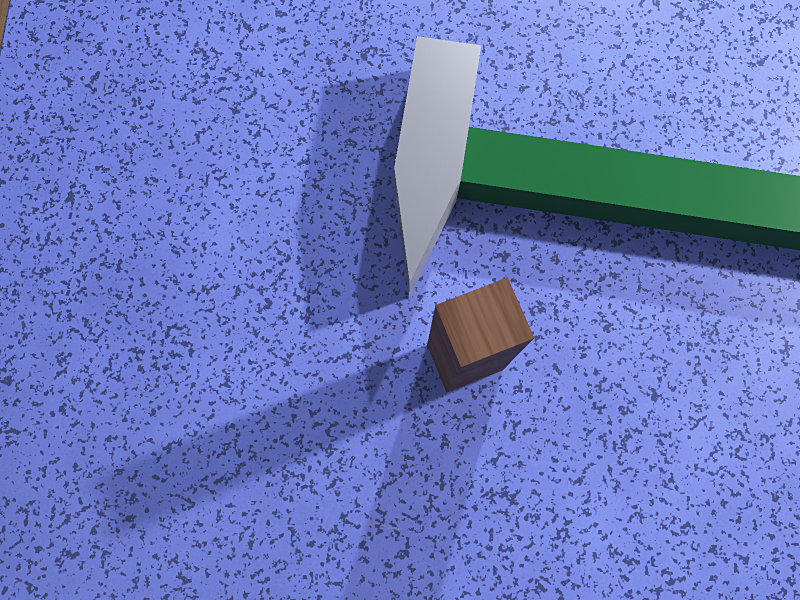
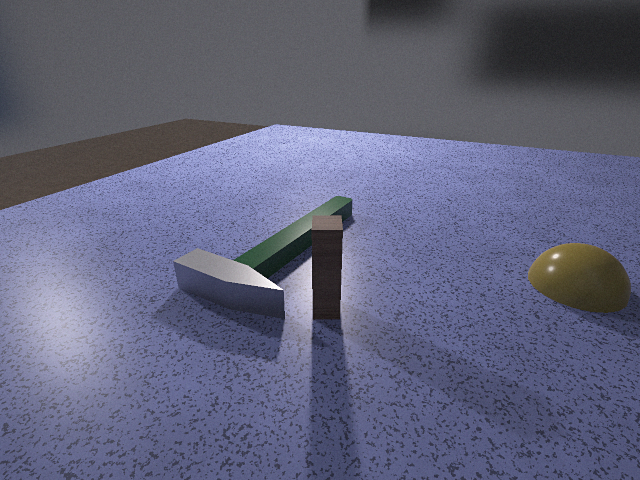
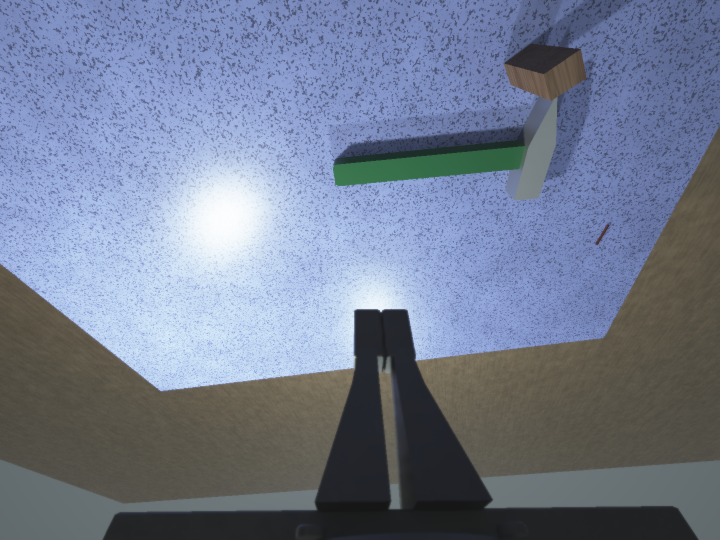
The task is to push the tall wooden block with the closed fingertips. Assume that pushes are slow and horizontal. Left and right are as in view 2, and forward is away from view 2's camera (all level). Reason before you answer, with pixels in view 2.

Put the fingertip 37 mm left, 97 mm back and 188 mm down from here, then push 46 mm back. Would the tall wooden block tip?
Center of mass: (326, 268)
Path: (326, 213) to (327, 238)
The push is 60 mm up, and the edge of the base is 12 mm past the center of mass.
Tipping takes table friction over about 0.2, and most tables have more.
Answer: Yes
